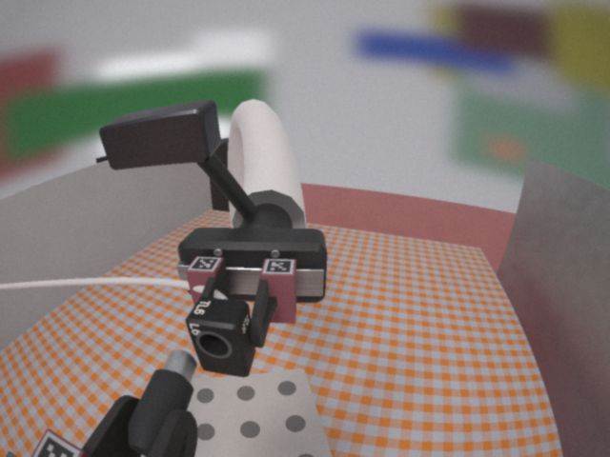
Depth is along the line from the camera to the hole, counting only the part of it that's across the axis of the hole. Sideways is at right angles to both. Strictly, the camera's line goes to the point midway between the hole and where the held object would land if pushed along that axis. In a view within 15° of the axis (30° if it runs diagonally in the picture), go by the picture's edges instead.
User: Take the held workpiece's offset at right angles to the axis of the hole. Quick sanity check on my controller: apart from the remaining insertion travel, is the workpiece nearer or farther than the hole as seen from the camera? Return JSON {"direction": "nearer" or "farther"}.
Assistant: {"direction": "farther"}

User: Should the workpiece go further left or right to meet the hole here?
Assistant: right

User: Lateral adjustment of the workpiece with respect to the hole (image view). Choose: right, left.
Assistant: Right

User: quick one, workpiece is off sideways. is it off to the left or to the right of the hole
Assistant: to the left

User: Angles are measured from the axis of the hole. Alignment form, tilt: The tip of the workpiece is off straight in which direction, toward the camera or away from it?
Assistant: The tip is off straight by 2° away from the camera.

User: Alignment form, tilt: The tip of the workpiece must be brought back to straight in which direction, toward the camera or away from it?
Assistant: The tip must be brought back 2° toward the camera.

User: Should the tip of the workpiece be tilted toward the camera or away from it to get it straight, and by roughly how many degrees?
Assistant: Toward the camera, 2°

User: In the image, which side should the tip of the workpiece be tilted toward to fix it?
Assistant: Right

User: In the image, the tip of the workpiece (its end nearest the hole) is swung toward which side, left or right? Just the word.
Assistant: left

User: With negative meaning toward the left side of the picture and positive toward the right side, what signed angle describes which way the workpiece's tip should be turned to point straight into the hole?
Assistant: +3°
